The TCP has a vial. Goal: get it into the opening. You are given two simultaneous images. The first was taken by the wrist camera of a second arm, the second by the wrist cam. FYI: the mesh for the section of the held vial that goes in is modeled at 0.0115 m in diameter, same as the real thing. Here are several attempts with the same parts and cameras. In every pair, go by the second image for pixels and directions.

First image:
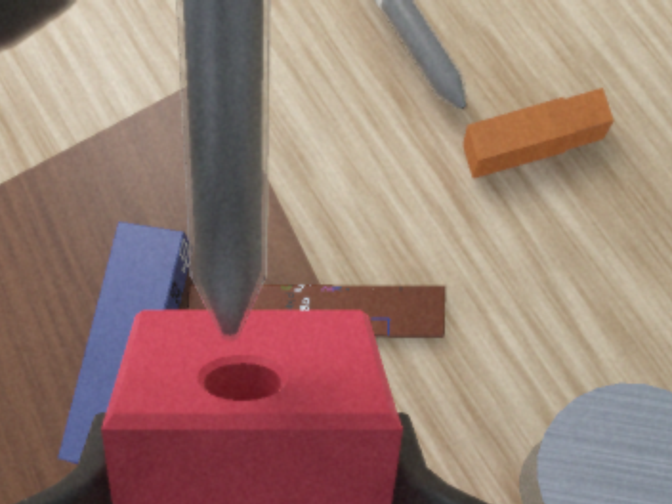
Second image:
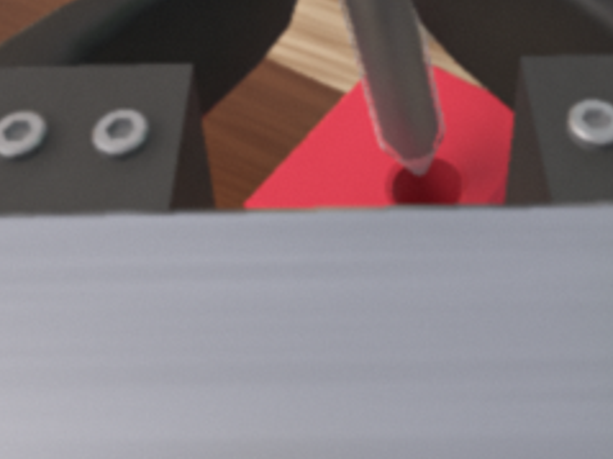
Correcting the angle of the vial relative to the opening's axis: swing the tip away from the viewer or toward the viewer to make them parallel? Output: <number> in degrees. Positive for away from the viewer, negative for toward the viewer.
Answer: 0
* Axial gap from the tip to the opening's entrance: 8.2 mm

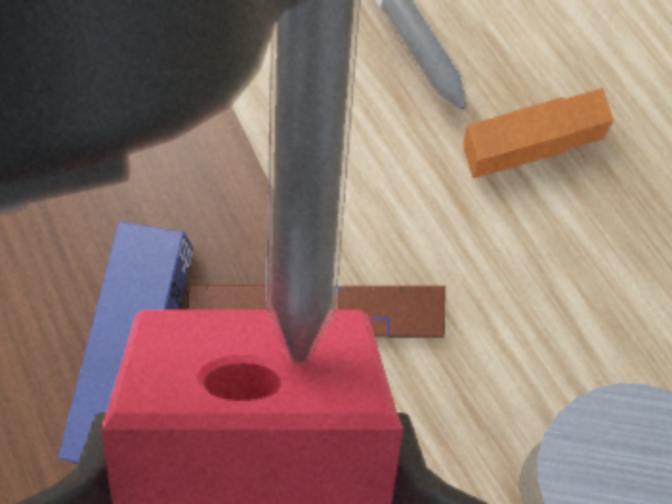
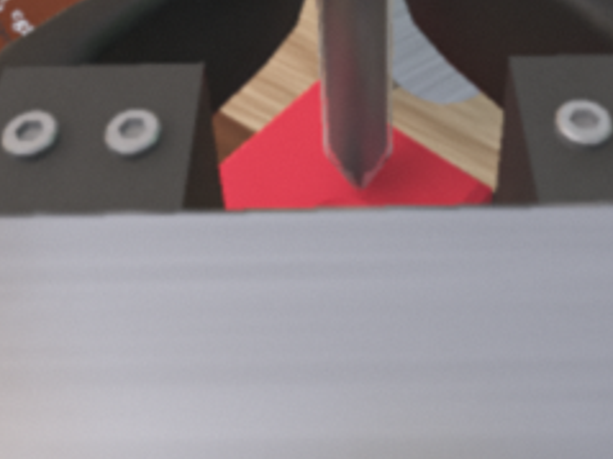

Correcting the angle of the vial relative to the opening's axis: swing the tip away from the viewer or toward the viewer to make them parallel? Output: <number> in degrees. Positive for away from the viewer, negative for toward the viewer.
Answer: 0
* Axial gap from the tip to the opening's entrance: 0.2 mm

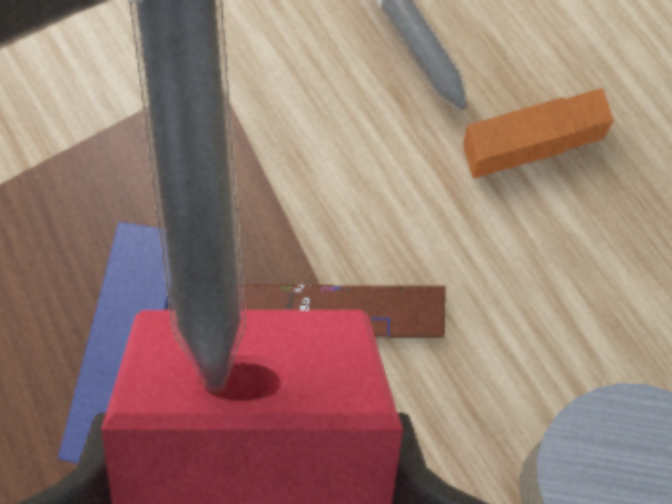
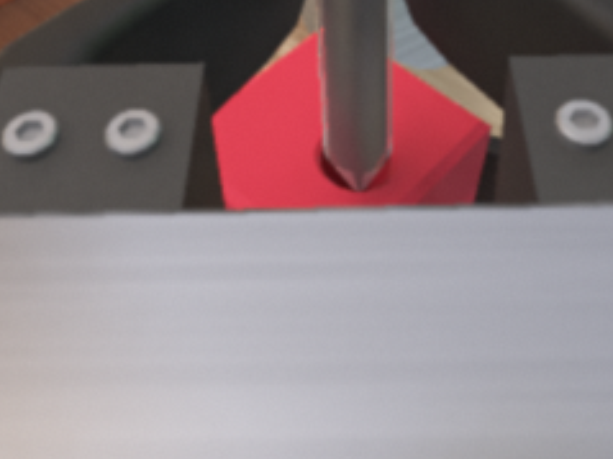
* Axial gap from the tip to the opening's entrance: 0.3 mm

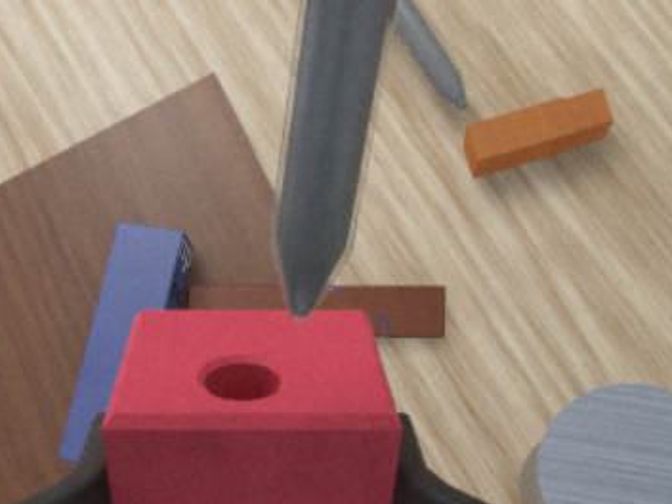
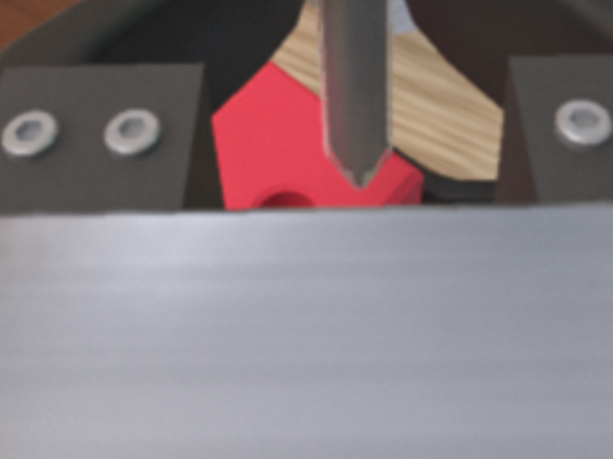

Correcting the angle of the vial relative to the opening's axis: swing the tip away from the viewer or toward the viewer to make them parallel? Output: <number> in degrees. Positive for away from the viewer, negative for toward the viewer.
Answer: 10
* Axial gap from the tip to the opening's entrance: 15.2 mm
